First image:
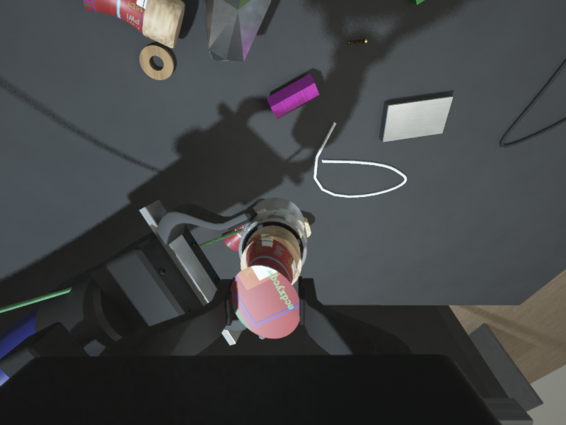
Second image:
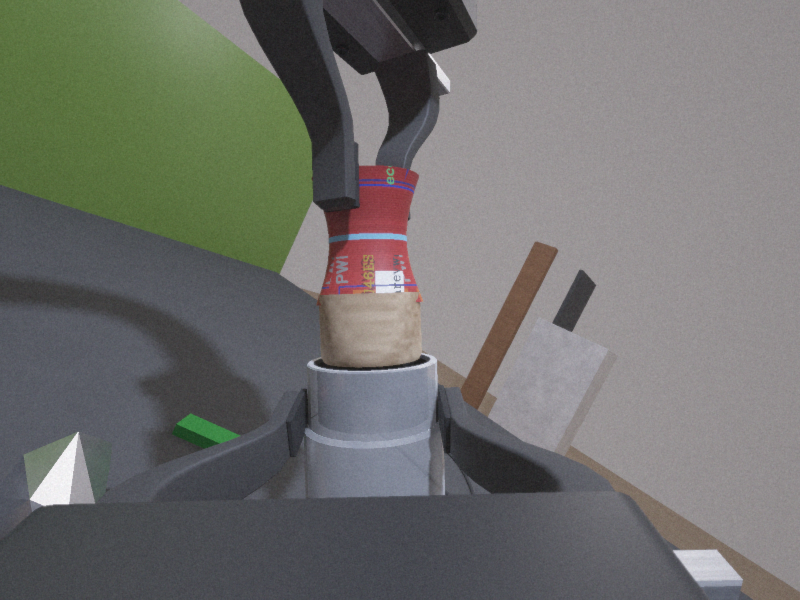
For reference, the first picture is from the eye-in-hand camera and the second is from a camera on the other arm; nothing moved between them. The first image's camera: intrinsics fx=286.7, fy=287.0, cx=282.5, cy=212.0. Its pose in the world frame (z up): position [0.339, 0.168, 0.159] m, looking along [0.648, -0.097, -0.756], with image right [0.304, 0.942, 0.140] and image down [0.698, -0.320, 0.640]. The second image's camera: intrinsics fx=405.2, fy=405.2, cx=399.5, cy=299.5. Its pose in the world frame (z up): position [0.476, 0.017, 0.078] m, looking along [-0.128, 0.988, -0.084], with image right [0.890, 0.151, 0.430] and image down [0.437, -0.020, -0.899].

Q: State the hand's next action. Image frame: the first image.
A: It's lined up and straight, so guide it straight in.
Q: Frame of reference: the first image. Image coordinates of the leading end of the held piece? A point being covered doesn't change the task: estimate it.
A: x=272, y=250
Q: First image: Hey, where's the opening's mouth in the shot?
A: x=272, y=250
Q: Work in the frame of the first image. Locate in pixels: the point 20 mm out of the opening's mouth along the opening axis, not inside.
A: x=270, y=265
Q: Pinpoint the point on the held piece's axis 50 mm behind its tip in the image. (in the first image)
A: x=266, y=295
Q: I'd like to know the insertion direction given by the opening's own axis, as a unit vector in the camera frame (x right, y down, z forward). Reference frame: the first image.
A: [0.02, -0.25, 0.97]
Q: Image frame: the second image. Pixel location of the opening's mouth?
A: x=372, y=359
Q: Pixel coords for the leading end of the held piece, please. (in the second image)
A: x=372, y=358
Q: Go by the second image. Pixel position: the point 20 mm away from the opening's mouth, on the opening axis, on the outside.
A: x=370, y=295
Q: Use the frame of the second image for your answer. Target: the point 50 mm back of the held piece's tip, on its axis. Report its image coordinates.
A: x=366, y=197
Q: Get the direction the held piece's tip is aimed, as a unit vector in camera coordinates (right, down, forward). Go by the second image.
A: [0.03, 1.00, 0.01]
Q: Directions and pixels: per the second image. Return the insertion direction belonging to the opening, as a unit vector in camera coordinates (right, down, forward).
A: [0.03, 1.00, 0.02]
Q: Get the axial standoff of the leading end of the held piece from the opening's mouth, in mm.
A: 0.3 mm
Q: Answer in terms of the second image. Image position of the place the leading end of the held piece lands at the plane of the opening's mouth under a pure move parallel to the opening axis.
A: x=372, y=359
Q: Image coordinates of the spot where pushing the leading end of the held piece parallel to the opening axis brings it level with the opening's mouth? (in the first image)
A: x=273, y=250
